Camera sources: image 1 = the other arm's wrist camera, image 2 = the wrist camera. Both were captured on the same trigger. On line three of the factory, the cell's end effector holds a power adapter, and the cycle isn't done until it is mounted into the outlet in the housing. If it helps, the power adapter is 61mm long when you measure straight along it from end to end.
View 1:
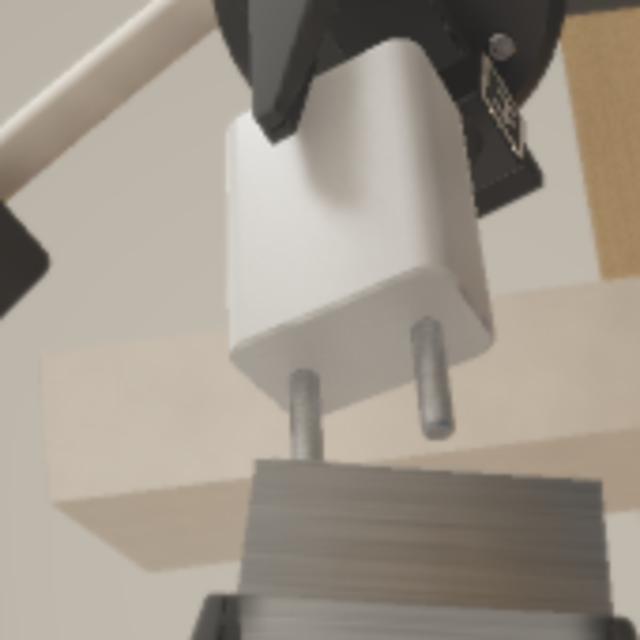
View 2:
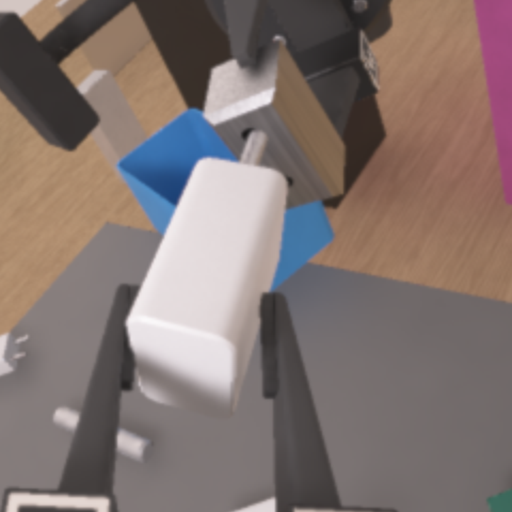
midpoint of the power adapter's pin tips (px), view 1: [372, 457]
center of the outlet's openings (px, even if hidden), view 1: [409, 500]
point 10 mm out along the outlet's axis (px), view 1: [411, 439]
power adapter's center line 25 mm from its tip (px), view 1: [359, 306]
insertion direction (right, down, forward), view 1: [-0.03, 0.82, -0.57]
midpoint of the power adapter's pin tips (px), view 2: [257, 165]
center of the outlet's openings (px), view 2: [268, 159]
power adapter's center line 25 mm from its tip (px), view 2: [230, 239]
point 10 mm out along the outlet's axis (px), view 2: [265, 187]
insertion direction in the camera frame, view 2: [0.16, -0.81, 0.57]
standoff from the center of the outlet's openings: 6.7 mm
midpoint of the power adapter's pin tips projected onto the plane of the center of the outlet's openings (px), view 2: [259, 146]
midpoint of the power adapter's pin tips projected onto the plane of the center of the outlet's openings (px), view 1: [370, 498]
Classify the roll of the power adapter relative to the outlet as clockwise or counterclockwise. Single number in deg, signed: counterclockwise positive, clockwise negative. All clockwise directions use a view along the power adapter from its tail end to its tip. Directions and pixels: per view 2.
-31
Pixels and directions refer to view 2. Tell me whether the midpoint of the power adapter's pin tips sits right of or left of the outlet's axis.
left
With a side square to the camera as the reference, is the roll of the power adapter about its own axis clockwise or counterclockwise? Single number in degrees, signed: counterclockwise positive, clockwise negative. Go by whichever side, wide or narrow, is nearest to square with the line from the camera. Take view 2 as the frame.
12
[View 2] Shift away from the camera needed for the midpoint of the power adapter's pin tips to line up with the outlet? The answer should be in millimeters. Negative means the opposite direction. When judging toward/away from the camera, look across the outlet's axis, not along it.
4.2
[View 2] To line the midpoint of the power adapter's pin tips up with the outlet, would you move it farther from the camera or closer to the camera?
farther
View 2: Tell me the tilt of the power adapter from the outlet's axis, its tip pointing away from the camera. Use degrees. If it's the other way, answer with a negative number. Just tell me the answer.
3
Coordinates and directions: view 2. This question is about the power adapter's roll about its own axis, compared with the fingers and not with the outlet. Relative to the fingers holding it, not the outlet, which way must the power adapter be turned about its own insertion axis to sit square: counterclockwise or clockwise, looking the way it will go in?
Clockwise
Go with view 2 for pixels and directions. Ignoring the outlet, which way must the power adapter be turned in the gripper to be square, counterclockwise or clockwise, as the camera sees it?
It must be turned clockwise in the gripper.
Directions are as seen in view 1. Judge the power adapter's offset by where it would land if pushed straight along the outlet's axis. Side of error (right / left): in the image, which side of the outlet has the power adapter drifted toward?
Left
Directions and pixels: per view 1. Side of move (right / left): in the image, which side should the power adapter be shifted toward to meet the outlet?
Right
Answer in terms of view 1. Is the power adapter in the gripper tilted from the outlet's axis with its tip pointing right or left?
right
